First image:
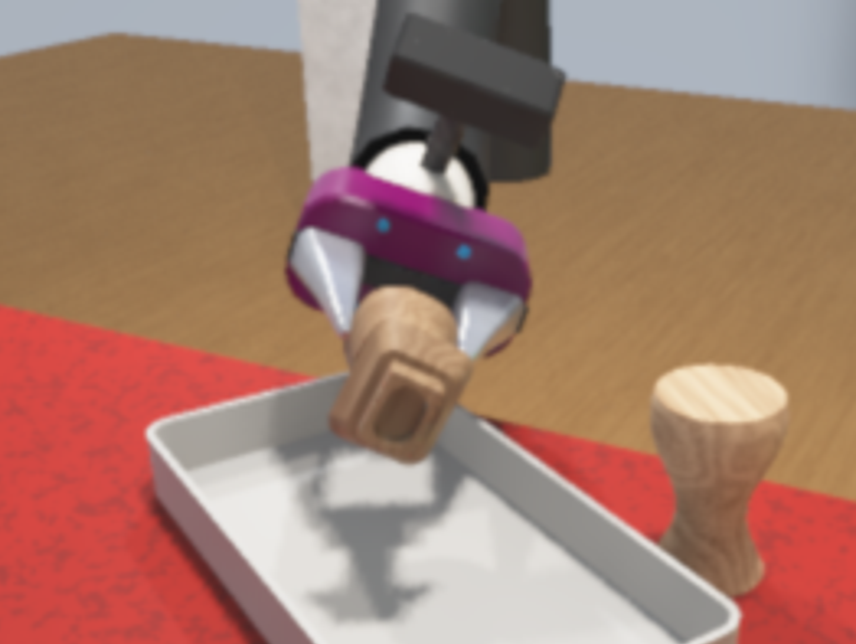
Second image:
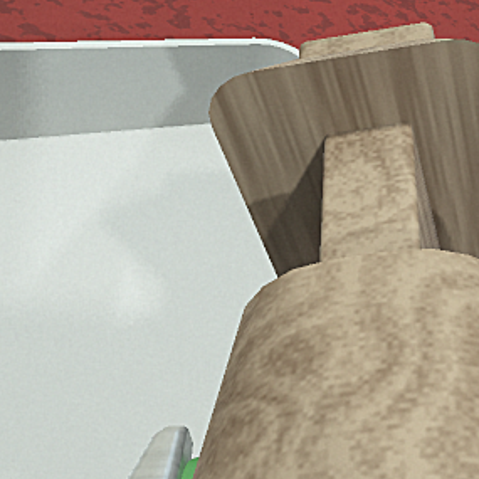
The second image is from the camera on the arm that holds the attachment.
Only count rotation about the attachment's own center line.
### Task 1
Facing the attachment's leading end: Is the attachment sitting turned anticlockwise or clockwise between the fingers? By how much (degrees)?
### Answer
Clockwise, 8.5°
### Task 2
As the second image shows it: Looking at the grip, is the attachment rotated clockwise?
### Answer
No
